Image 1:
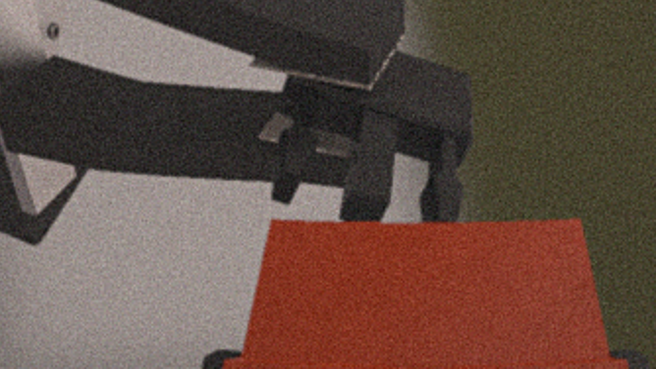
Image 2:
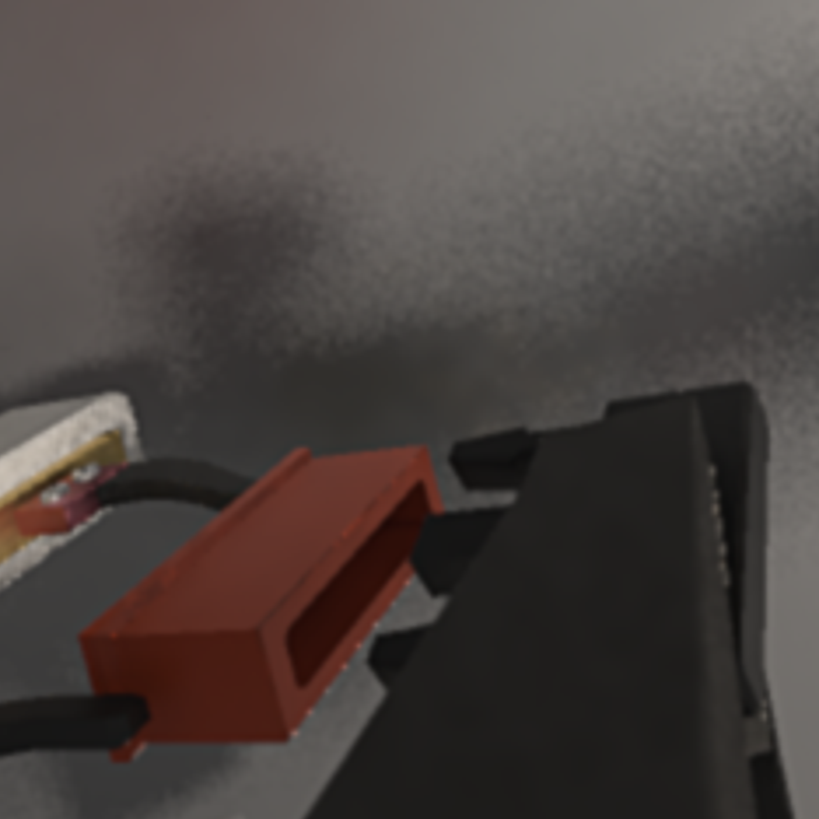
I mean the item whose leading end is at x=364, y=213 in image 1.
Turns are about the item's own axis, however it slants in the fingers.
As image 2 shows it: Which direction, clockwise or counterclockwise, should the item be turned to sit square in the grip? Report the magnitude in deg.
Clockwise, 21°
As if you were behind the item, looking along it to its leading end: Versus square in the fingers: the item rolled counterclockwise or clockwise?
Counterclockwise
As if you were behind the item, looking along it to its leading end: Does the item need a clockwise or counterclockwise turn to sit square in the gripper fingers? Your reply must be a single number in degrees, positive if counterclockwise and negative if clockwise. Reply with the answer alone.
-21
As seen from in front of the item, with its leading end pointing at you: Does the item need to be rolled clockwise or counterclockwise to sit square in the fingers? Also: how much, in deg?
Counterclockwise, 21°
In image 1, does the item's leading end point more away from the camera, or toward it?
Toward
